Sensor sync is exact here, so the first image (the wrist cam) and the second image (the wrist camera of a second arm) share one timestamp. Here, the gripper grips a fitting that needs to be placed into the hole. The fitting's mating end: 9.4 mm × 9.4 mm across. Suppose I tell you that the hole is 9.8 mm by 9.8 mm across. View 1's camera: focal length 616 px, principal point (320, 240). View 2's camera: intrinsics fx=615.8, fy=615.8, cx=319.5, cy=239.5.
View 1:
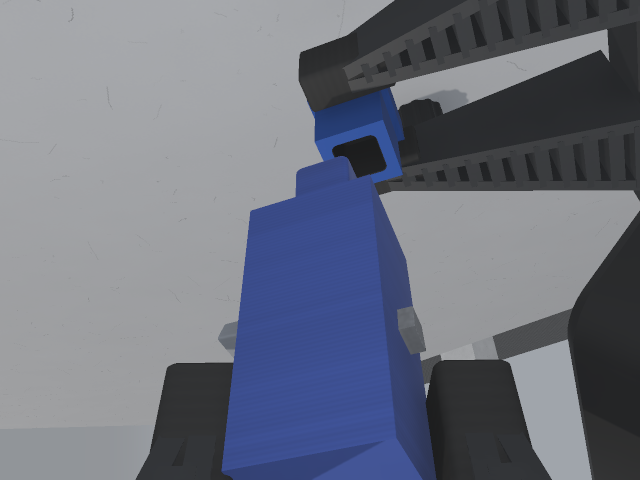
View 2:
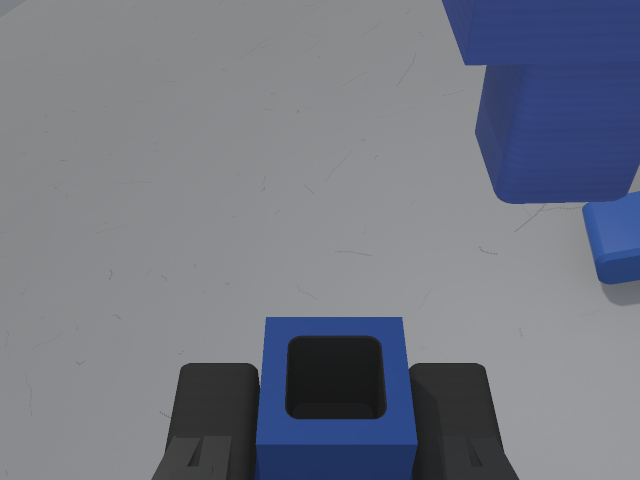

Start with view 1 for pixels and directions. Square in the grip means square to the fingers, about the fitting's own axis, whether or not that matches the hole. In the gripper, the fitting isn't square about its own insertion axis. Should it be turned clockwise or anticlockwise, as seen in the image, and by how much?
clockwise, 21°
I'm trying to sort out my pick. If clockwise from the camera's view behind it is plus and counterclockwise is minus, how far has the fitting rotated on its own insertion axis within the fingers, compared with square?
-21°
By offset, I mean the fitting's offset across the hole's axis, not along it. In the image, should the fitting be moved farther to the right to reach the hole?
Yes
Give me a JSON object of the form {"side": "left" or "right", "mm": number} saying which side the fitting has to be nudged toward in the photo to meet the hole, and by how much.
{"side": "right", "mm": 6.0}
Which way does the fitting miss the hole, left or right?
left
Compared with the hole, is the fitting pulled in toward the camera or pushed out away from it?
Pulled in
